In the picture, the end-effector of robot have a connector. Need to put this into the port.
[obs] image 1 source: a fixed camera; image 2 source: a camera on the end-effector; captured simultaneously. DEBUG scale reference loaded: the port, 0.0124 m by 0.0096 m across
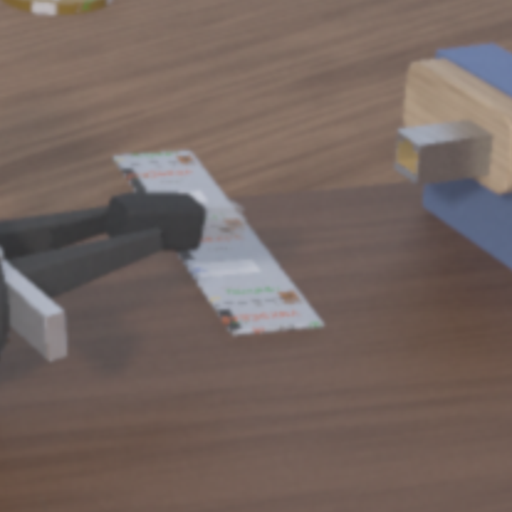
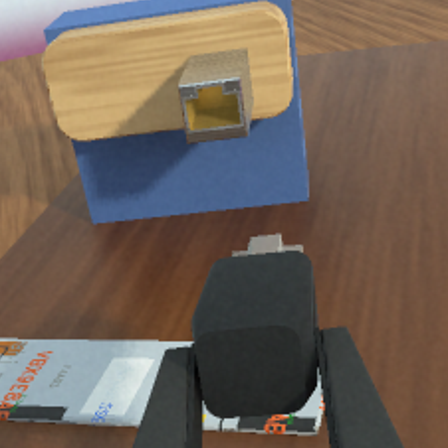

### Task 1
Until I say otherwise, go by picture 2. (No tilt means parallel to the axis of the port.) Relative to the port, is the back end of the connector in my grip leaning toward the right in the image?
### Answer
No
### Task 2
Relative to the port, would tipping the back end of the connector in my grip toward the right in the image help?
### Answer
Yes
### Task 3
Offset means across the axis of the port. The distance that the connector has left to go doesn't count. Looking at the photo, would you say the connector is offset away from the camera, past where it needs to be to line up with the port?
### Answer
Yes
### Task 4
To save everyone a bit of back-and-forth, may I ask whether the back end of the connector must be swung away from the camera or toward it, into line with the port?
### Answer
Away
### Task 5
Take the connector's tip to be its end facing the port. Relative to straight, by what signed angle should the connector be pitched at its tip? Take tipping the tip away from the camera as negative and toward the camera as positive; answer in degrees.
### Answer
+8.5°
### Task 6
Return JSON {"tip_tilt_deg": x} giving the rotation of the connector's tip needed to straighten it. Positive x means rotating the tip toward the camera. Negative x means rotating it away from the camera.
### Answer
{"tip_tilt_deg": 8.5}
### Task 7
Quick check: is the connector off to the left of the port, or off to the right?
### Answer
It's off to the right.
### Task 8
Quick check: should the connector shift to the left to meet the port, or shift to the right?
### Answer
It should shift to the left.
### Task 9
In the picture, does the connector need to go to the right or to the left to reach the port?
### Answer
It needs to go to the left.
